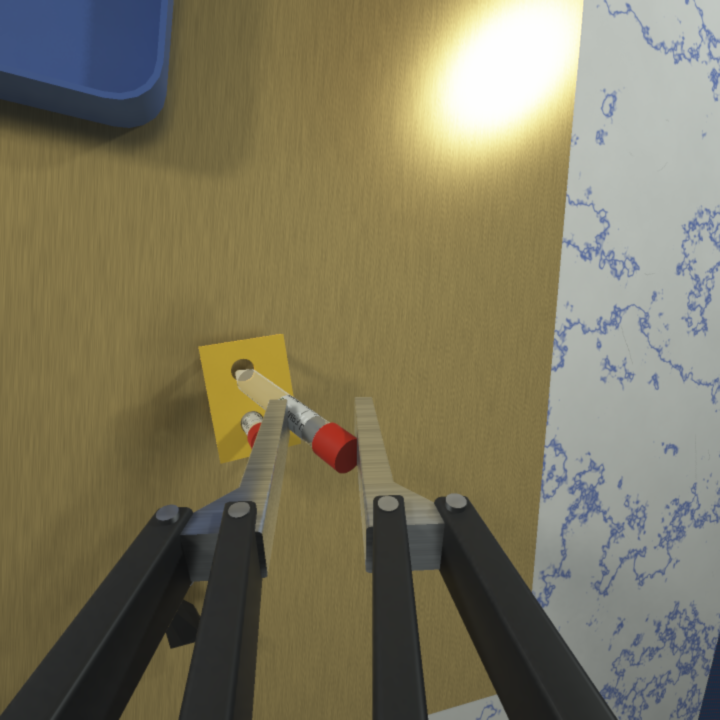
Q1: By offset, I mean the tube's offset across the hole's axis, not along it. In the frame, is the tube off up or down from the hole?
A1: up
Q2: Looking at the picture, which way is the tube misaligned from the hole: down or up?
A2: Up
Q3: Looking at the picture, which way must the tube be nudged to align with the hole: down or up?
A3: Down
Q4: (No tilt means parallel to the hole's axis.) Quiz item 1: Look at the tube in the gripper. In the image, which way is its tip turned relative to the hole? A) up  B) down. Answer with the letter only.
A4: A
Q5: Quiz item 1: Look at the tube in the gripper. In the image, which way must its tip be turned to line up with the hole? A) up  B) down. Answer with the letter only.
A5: B
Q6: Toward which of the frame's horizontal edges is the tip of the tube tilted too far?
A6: Toward the top edge
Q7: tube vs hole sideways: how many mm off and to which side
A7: 4.5 mm, left
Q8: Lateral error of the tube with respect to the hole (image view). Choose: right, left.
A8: Left
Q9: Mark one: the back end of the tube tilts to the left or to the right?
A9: right
